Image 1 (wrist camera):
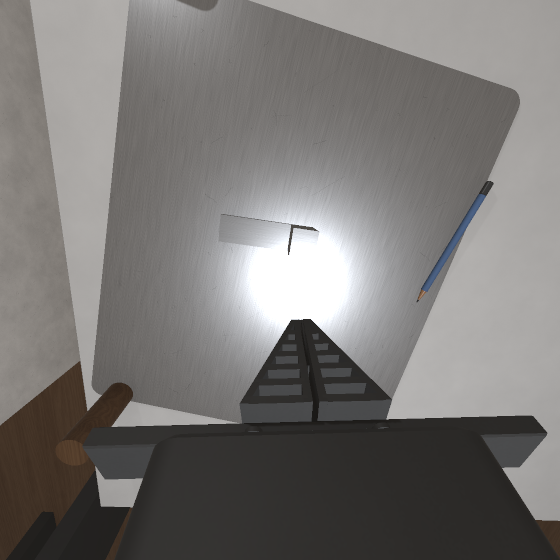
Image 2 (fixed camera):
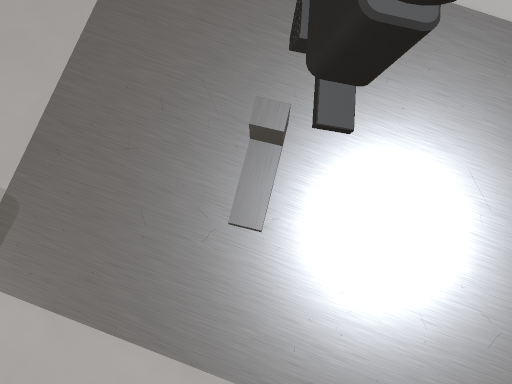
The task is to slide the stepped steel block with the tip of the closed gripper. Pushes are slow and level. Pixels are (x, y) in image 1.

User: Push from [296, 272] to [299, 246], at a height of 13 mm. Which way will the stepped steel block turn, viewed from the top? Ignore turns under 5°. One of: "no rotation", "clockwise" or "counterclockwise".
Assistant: counterclockwise
